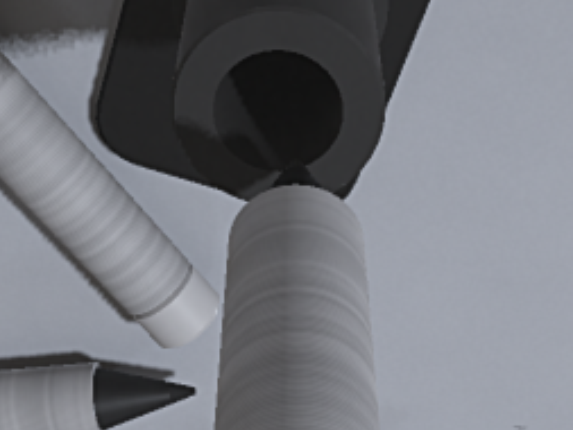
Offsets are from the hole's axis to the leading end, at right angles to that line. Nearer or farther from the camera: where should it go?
nearer
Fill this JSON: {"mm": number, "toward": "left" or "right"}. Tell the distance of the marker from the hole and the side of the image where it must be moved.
{"mm": 1.9, "toward": "left"}
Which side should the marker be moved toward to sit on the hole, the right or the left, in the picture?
left
